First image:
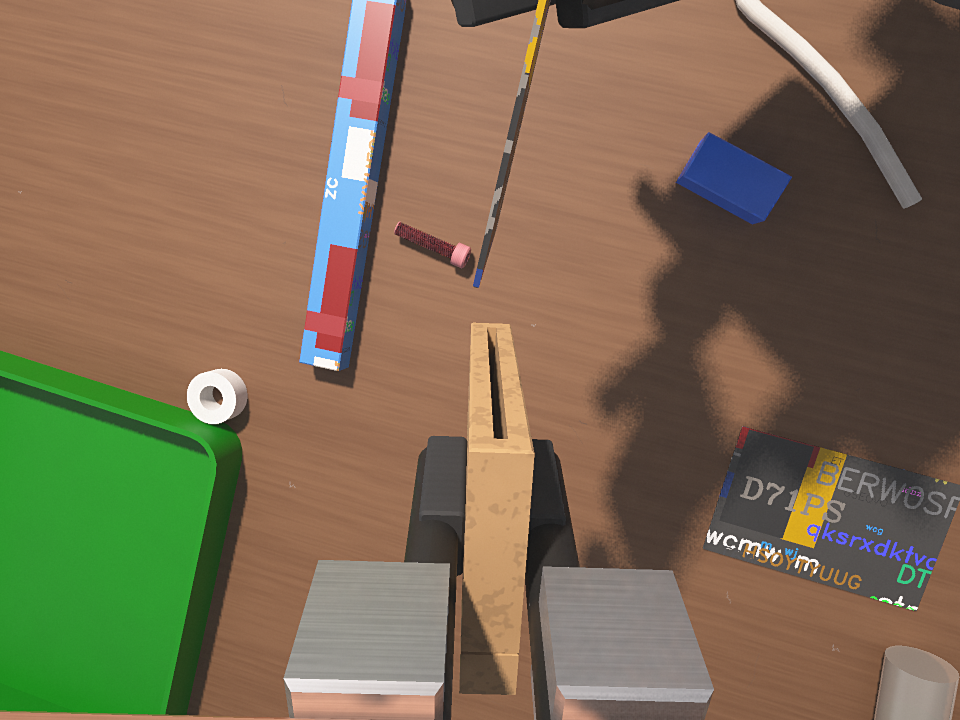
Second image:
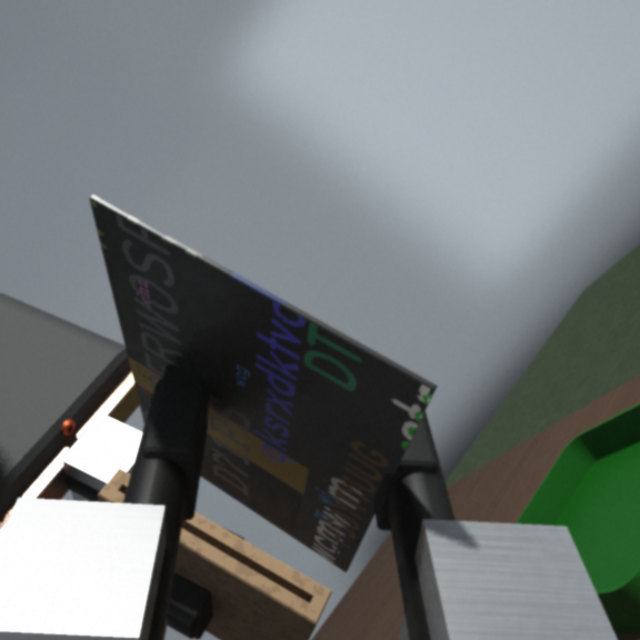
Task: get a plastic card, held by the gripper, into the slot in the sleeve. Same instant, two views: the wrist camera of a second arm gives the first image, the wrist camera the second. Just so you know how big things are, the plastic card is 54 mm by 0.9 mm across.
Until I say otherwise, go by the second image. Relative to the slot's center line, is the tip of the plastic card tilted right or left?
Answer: right
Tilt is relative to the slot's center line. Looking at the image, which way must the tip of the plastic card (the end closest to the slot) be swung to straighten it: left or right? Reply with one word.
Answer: left
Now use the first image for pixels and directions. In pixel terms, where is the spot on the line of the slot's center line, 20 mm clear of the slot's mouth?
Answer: (500, 262)
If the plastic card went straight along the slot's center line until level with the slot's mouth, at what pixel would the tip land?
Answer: (482, 361)
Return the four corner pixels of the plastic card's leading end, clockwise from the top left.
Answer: (492, 229), (496, 230), (479, 286), (473, 285)
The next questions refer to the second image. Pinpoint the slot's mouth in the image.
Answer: (212, 541)
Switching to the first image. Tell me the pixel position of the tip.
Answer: (487, 252)
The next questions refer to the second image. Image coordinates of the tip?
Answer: (244, 503)
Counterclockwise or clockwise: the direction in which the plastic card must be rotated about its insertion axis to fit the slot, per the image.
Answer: counterclockwise
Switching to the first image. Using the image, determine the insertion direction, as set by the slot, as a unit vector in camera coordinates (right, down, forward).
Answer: [-0.04, 0.94, 0.34]
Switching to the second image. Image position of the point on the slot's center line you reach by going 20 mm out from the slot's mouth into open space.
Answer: (220, 503)
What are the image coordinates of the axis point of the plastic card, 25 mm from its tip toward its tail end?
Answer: (245, 461)
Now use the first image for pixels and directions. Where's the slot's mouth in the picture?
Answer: (495, 370)
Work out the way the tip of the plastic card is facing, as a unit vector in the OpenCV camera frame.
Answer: [-0.22, 0.91, 0.35]
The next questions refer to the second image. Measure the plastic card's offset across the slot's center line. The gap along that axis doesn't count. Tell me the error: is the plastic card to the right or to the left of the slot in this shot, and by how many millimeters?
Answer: To the right, 5.2 millimeters
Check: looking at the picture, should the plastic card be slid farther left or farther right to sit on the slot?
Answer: Farther left
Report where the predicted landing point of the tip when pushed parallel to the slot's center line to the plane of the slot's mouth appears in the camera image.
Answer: (233, 543)
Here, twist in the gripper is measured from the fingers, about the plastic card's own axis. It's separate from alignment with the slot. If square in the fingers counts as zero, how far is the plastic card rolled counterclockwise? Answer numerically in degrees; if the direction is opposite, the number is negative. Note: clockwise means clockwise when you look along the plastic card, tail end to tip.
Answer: -31
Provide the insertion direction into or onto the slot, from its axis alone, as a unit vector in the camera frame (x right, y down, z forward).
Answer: [-0.15, 0.69, 0.71]
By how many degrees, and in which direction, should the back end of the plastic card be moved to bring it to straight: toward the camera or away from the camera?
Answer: 10°, away from the camera
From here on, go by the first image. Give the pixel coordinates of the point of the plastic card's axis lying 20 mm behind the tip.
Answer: (514, 137)
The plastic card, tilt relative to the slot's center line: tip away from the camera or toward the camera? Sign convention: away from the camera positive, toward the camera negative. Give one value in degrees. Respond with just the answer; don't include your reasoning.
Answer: 1
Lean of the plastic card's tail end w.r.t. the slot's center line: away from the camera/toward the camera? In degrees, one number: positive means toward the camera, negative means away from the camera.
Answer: 1
